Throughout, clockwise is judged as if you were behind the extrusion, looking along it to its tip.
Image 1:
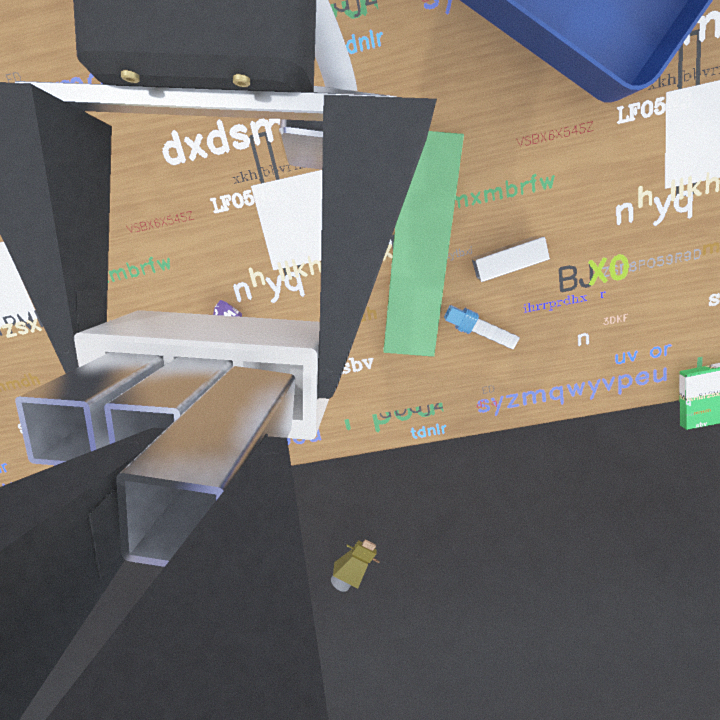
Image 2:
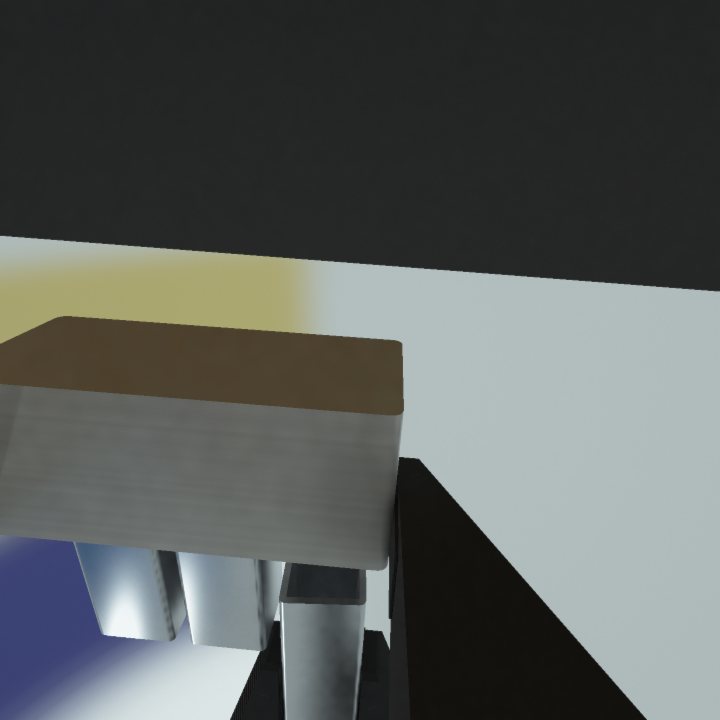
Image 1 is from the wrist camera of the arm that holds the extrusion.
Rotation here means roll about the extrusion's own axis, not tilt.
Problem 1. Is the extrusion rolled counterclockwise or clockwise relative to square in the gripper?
Clockwise

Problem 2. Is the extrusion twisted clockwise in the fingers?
Yes
